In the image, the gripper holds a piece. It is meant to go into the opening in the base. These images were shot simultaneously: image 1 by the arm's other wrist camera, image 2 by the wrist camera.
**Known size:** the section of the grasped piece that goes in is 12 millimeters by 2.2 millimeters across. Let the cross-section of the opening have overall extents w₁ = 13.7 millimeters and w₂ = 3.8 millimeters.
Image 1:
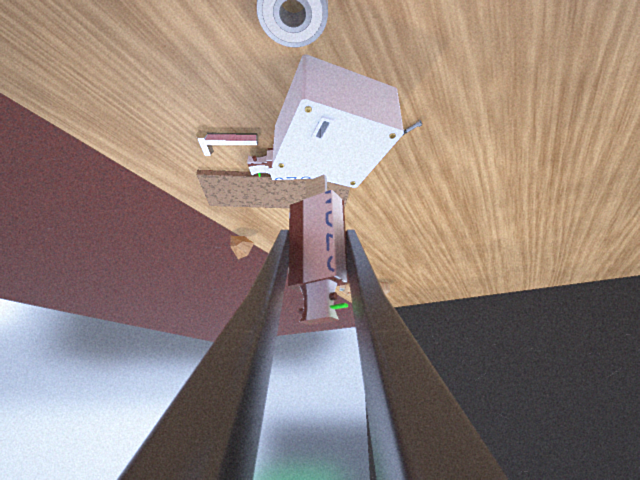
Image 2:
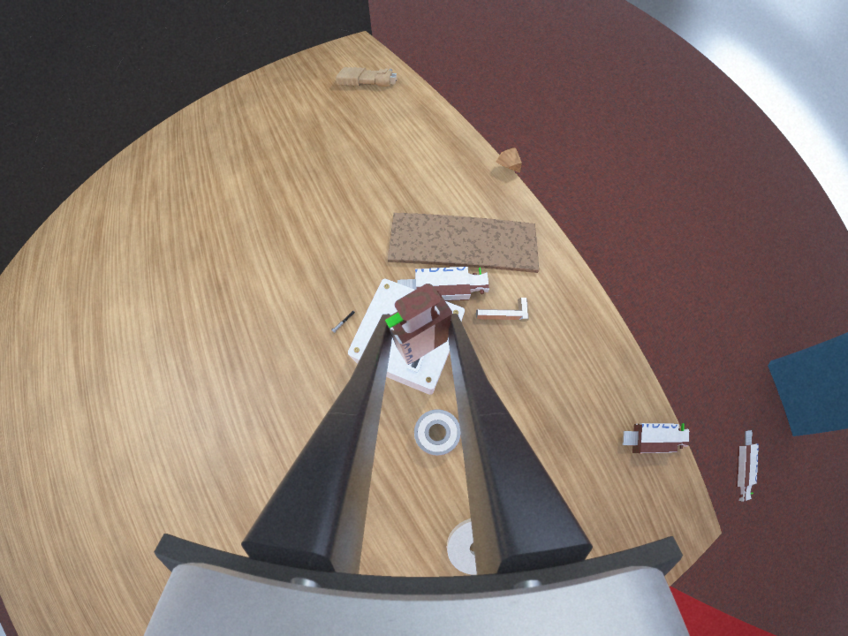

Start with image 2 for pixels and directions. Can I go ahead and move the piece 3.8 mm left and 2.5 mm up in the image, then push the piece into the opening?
No. Twist the piece 36 deg counterclockwise, as seen from its back end. Then make that move, and slide it straight in.
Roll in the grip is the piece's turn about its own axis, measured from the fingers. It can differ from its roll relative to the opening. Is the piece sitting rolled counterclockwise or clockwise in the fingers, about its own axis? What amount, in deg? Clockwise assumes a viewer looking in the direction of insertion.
32 deg counterclockwise
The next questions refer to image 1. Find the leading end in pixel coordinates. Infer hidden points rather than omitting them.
(315, 178)
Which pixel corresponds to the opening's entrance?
(322, 130)
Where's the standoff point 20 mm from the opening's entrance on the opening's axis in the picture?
(322, 157)
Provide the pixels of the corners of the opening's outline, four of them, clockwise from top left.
(323, 121), (330, 123), (320, 138), (315, 137)
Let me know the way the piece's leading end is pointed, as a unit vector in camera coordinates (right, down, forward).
[-0.02, -0.90, 0.43]
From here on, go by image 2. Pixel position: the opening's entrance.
(417, 358)
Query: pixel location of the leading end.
(422, 349)
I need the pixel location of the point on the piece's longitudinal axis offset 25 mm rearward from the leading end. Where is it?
(421, 337)
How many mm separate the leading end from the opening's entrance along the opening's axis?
36.2 mm
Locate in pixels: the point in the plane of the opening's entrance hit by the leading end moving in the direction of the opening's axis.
(422, 361)
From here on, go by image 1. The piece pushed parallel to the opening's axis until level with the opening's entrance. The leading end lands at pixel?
(315, 127)
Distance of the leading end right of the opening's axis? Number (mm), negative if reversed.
-3.8
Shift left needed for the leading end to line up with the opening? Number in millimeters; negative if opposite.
-3.8
